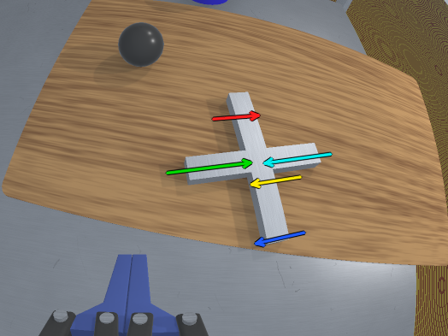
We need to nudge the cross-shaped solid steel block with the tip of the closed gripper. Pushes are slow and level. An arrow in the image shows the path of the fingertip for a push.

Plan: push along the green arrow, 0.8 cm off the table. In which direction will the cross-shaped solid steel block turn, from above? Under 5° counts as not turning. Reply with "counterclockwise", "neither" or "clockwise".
neither
